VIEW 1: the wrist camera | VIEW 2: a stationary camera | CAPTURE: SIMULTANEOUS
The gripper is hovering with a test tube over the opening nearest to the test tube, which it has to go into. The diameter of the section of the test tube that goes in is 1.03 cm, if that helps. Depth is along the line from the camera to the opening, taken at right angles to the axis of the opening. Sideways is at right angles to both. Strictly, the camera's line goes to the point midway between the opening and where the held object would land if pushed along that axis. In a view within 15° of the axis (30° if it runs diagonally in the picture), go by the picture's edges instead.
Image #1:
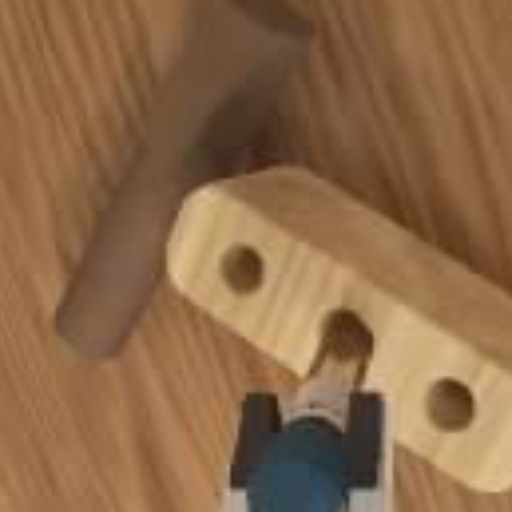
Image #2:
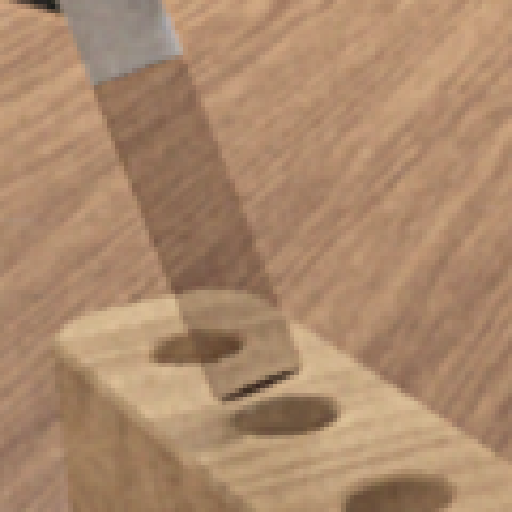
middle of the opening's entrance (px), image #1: (340, 335)
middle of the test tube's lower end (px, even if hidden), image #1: (349, 340)
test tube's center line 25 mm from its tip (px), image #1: (335, 381)
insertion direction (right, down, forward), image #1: [0.32, -0.27, 0.91]
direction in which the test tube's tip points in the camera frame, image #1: [-0.04, -0.28, 0.96]
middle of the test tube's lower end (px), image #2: (260, 385)
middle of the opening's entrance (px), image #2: (287, 415)
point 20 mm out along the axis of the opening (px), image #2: (272, 242)
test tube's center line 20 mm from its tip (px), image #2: (194, 216)
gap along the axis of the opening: 2.9 mm
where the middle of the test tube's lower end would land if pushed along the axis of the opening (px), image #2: (262, 410)
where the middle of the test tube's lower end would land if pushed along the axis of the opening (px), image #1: (355, 336)
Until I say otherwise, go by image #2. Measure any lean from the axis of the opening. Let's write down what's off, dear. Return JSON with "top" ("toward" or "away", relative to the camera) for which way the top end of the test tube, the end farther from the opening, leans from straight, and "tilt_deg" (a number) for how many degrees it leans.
{"top": "away", "tilt_deg": 14}
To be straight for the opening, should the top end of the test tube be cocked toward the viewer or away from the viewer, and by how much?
Toward the viewer, 14°
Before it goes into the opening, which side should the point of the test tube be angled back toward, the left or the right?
It should be angled back toward the left.
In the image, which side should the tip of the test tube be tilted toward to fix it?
Left
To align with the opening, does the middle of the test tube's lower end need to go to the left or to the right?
right
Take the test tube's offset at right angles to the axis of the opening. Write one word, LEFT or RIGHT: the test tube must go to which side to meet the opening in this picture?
RIGHT
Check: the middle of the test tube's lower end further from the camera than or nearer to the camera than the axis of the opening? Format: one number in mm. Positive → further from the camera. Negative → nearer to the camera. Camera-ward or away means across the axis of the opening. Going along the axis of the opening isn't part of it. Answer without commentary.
2.3
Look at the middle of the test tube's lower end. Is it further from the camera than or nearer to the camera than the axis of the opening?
further
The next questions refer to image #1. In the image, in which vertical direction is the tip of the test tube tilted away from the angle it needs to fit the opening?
Up
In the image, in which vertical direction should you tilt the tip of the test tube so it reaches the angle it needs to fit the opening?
Down
